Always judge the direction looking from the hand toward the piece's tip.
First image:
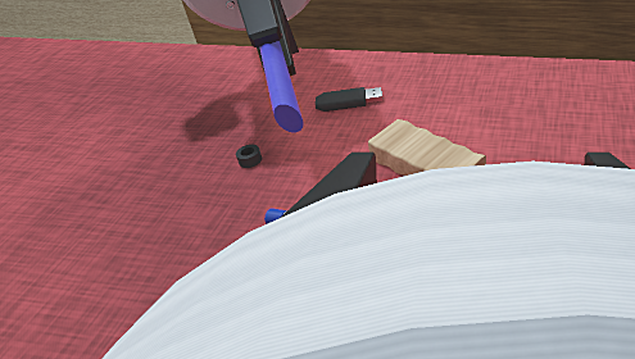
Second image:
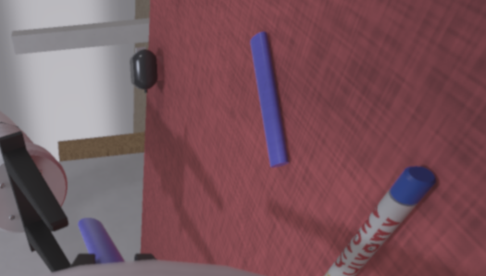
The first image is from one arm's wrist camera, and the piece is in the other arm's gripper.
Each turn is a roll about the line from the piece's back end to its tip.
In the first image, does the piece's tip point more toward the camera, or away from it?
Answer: Toward

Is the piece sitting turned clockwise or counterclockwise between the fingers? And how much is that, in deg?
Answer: 17° clockwise
